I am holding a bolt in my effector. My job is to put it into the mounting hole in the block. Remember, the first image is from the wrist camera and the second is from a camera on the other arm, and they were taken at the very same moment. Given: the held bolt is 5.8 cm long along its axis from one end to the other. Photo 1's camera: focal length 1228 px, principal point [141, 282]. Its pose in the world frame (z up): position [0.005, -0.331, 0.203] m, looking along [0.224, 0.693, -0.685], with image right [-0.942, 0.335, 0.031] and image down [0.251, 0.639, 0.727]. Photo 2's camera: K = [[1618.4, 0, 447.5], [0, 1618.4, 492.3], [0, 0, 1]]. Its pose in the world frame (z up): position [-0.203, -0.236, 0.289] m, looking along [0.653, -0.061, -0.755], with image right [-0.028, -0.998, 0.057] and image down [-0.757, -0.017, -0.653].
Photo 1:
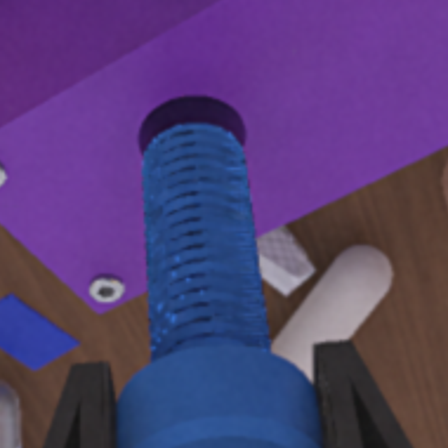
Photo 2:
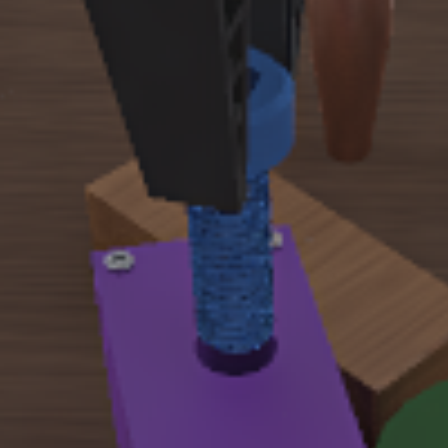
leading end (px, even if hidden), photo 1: [193, 161]
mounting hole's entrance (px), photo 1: [192, 138]
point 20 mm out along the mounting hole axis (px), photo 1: [200, 229]
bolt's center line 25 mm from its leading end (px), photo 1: [204, 283]
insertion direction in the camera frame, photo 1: [-0.03, -0.73, 0.69]
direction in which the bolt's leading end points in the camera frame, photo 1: [-0.03, -0.73, 0.68]
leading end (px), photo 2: [235, 326]
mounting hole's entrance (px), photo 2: [236, 346]
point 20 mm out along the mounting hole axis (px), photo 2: [231, 272]
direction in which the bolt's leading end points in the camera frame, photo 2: [-0.06, 0.65, 0.75]
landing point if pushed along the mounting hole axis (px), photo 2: [236, 346]
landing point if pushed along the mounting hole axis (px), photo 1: [191, 137]
